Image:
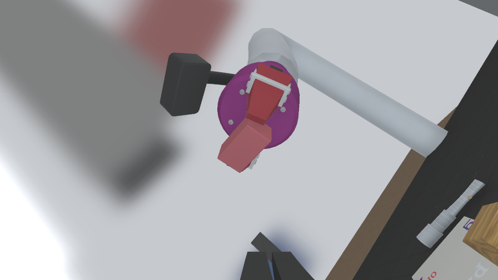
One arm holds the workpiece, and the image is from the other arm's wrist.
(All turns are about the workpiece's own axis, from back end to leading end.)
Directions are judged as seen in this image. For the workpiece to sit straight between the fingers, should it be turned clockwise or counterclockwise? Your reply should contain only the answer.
counterclockwise

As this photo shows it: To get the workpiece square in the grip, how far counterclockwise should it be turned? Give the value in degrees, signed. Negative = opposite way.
17

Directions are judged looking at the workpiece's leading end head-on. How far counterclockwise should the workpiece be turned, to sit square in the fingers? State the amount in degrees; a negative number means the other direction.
17
